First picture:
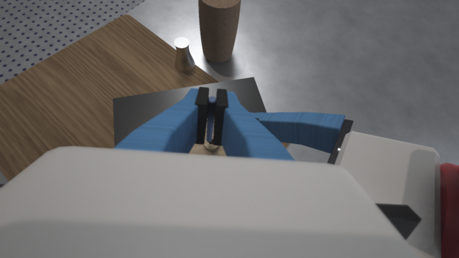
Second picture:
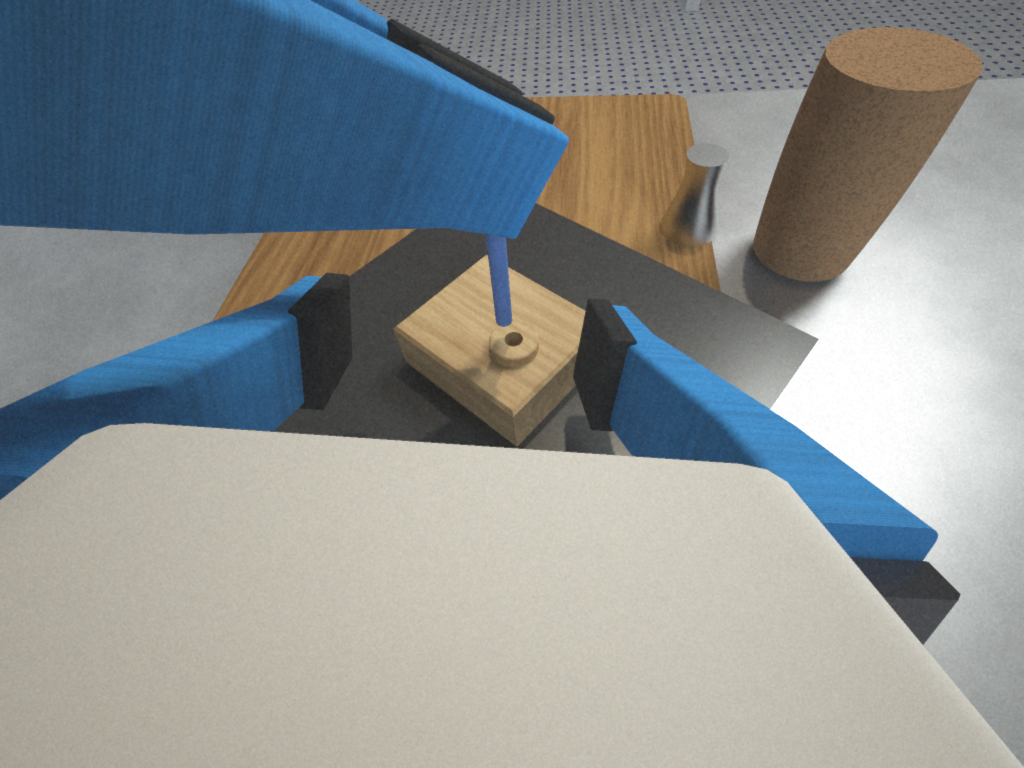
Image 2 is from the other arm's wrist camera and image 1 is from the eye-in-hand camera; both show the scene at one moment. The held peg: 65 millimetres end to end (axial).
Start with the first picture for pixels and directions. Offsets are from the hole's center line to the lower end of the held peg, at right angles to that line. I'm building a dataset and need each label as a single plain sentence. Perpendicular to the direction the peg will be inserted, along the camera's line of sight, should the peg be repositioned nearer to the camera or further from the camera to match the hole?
It should be repositioned further from the camera.

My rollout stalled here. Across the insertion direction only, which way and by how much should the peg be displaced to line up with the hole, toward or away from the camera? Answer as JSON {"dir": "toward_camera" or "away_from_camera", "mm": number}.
{"dir": "away_from_camera", "mm": 1.3}

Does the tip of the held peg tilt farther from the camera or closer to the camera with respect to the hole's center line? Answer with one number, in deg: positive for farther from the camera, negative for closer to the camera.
0

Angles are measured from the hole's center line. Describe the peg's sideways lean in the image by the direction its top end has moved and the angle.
Right, 2°

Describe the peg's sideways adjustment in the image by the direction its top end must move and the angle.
Left, 2°

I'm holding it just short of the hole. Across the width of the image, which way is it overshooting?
To the left.

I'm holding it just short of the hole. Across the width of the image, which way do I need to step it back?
To the right.
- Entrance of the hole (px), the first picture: (211, 141)
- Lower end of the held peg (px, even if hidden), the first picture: (209, 139)
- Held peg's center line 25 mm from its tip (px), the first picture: (209, 127)
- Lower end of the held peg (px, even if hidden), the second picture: (504, 321)
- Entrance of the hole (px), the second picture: (513, 339)
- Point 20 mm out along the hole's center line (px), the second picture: (508, 292)
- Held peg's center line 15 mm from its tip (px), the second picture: (500, 286)
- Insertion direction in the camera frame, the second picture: [0.07, 0.57, 0.82]
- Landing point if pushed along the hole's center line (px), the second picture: (506, 336)
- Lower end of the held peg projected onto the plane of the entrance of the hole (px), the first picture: (209, 142)

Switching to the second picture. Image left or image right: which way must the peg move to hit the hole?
Image right

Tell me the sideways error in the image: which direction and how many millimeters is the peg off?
Left, 2.2 mm
